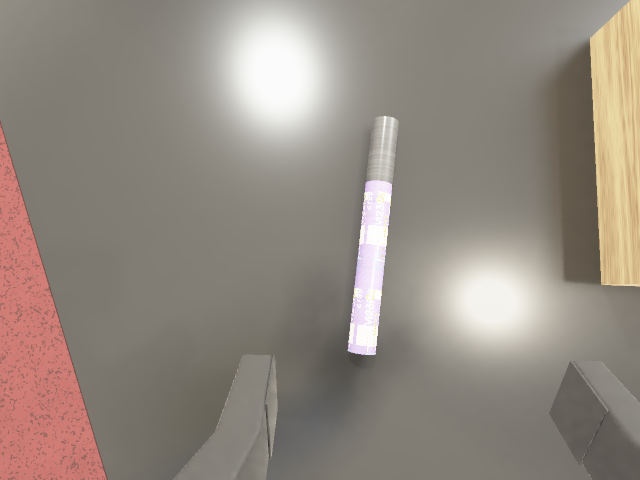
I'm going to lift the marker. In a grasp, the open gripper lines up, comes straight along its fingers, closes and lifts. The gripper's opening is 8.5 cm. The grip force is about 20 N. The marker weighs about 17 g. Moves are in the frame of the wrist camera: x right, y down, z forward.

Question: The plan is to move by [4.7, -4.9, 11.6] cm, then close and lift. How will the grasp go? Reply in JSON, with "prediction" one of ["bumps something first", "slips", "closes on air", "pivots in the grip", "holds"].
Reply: {"prediction": "bumps something first"}

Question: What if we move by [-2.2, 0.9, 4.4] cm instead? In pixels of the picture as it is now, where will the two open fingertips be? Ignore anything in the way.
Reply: [233, 367] and [441, 370]

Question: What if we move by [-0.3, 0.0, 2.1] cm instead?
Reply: [275, 361] and [516, 366]

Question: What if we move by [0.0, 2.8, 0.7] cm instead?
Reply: [278, 464] and [546, 469]
